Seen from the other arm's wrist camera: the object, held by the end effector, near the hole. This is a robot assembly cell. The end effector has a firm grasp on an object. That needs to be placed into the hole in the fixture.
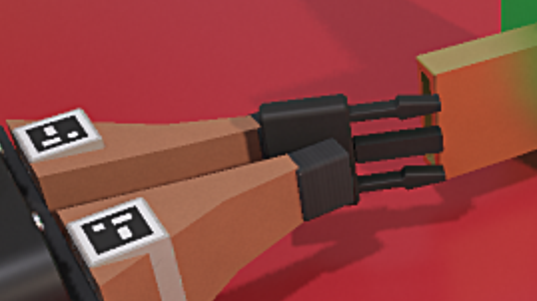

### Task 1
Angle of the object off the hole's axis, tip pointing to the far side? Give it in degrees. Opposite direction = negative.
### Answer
-15
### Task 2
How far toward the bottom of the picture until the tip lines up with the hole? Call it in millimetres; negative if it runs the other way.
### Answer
-5.9
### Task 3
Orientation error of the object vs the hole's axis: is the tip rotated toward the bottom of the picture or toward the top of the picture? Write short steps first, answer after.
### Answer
Tip at x=442, y=138
20 mm back along its center line: x=367, y=148
If it were straight, that would be at x=373, y=160
The difference has a component of 13.2 px toward the top of the picture
At about 3.81 px/mm, that's 13.2 / 3.81 = 3.5 mm
Its rear end leans asin(3.5 / 20) = 10° that way, so its tip points toward the bottom of the picture
=> down
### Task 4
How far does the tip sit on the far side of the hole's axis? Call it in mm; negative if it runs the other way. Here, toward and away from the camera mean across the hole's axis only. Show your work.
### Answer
Tip at x=442, y=138, hole at x=428, y=120
Gap along the axis ≈ 1.0 mm
Pushed straight in, it lands at x=445, y=137
Its miss has a component of 11.6 px to the near side
Scale that way ≈ 1.29 px/mm
Offset = 11.6 / 1.29 = 9.0 mm
=> -9.0
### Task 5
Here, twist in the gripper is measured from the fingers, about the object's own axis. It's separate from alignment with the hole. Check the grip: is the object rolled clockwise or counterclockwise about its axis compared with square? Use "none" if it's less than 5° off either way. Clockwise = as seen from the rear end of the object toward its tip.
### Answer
none
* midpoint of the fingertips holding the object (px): x=323, y=149
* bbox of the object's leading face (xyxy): [438, 93, 446, 182]
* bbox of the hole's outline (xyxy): [421, 70, 435, 167]
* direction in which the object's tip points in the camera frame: [0.98, -0.13, 0.16]
